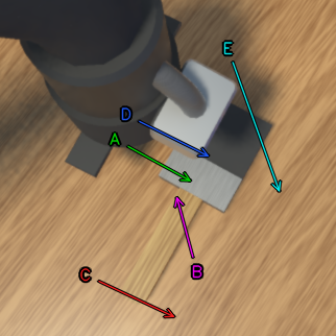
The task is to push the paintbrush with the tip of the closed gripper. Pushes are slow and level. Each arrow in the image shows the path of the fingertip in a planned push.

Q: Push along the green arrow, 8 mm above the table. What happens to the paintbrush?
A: It slides along with almost no turn.
